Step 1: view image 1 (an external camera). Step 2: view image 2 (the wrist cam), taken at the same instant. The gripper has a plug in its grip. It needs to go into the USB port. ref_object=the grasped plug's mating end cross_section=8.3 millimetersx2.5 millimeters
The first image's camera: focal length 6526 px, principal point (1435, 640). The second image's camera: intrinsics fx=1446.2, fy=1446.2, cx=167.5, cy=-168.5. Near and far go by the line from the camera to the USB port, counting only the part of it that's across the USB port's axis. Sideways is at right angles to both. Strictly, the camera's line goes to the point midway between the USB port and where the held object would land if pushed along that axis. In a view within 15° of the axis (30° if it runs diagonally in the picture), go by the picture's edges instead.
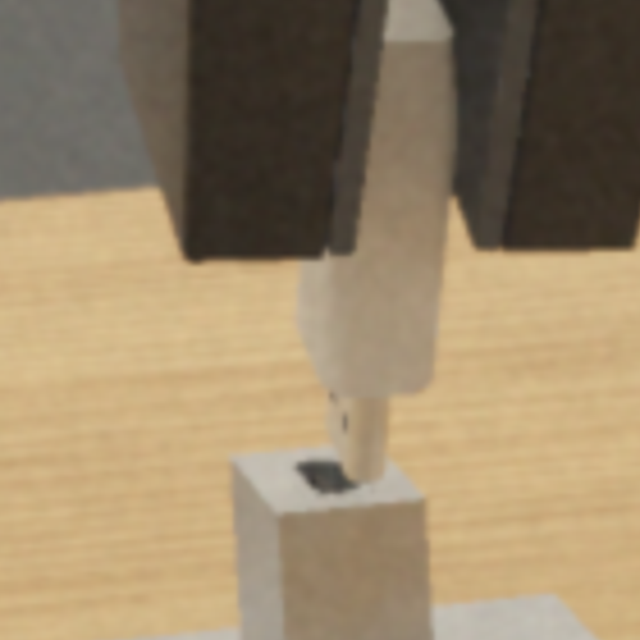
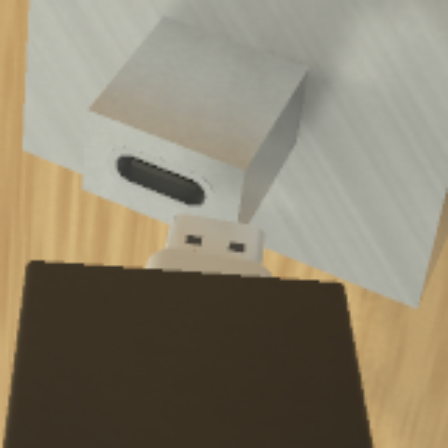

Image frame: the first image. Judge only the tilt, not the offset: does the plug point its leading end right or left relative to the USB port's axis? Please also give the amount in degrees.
7 deg left
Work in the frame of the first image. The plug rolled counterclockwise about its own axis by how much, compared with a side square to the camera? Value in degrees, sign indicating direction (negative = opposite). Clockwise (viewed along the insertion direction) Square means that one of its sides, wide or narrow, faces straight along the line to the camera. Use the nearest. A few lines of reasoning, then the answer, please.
Across its leading end, its midline runs from (335, 453) to (373, 452)
Square to the camera, that would run from (334, 451) to (374, 454)
So it's rolled about 15° counterclockwise
Final answer: 15
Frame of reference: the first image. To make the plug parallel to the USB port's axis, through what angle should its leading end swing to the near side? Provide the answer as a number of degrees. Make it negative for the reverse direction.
16
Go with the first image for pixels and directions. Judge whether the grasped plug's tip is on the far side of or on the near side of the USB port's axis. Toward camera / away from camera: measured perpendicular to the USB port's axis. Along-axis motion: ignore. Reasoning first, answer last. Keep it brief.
The first image: leading end at (354, 452), USB port at (326, 476)
The second image: leading end at (217, 228), USB port at (160, 180)
Let g be the gap along the axis, d the offset away from the first image's camera, and s the offset to the right in the first image
s ≈ 1.8 mm
In the first image it looks 1.4 mm out along the axis: 0.97 g + 0.26 d = 1.4
In the second image it looks 6.4 mm across the axis (right is positive): -0.99 d - 0.16 s = 6.4
Solving: g = 3.3 mm, d = -6.8 mm
Final answer: Near side
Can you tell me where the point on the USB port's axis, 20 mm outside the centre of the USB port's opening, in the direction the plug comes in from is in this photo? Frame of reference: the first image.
(309, 175)
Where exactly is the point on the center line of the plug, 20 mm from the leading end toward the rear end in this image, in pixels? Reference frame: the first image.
(379, 177)
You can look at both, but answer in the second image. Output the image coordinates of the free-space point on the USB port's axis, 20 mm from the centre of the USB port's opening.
(52, 336)
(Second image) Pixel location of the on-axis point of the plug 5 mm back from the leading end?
(211, 268)
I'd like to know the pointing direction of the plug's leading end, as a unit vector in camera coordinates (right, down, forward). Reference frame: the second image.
[0.13, -0.43, 0.89]
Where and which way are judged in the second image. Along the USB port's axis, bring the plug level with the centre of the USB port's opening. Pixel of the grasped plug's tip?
(232, 204)
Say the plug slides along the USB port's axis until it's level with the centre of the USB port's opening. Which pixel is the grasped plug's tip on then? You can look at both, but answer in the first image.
(357, 502)
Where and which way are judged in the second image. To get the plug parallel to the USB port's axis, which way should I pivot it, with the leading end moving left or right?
Right
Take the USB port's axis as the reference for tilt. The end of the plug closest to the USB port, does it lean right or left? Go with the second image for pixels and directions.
It leans left.
